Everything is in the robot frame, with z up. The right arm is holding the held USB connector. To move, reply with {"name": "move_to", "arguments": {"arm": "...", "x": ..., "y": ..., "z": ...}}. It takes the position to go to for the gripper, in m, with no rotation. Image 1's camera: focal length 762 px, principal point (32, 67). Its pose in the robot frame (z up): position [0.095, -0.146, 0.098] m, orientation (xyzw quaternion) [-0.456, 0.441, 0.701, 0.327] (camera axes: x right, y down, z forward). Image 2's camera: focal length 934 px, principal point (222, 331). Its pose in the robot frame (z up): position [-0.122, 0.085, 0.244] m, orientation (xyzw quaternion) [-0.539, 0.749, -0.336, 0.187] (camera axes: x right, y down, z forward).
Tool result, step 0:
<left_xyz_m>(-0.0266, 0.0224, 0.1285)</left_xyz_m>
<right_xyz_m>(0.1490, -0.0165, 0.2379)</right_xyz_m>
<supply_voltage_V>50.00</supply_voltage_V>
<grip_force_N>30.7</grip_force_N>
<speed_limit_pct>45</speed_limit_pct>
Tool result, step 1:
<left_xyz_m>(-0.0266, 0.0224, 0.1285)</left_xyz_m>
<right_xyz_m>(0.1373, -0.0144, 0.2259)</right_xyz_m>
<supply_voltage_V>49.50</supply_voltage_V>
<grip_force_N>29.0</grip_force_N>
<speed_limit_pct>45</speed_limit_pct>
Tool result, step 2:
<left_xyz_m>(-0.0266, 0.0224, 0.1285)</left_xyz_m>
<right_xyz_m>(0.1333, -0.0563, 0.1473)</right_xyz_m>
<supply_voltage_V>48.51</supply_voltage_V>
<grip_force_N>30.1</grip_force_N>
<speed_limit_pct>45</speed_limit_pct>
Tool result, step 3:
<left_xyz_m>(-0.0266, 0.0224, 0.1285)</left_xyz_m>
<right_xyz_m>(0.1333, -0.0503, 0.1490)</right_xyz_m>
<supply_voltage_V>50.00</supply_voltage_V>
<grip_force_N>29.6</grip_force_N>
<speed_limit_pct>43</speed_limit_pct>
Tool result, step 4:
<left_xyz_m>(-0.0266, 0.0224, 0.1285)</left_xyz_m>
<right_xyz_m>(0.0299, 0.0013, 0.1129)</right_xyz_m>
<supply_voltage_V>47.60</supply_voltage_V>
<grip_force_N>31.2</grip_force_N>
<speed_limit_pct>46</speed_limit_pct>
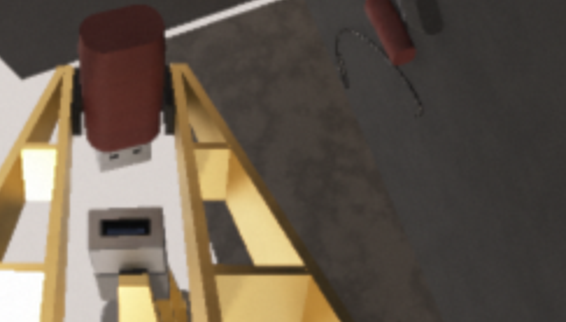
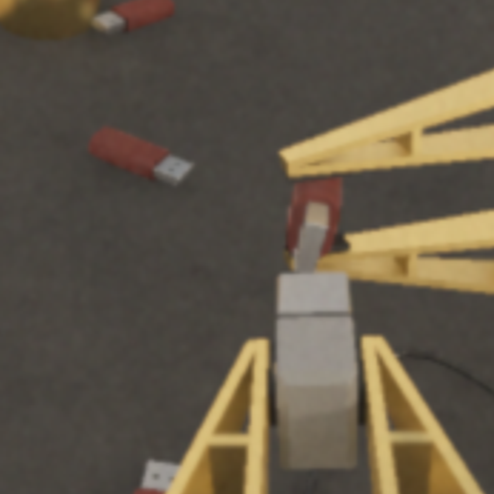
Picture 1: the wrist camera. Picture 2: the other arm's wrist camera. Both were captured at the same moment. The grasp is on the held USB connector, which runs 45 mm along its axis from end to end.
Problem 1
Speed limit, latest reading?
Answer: 46%
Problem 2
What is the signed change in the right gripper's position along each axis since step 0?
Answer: (-0.1191, 0.0178, -0.1250)
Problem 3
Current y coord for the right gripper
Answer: 0.0013 m
